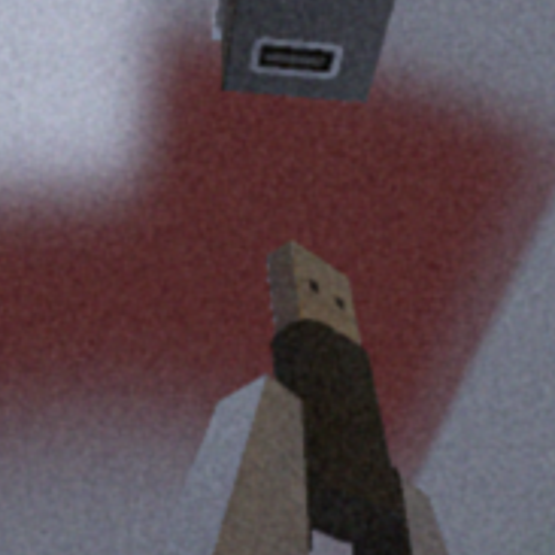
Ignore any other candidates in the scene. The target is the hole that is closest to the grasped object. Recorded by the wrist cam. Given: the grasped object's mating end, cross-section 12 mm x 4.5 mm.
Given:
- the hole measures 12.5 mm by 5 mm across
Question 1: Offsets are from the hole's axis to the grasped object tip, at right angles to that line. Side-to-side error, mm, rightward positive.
-1.2 mm

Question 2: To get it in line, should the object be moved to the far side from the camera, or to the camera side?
To the camera side, 4.7 mm.

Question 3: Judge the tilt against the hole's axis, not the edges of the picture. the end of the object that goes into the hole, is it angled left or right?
left

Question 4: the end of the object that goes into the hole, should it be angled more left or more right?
right

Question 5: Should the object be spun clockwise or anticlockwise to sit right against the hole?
anticlockwise
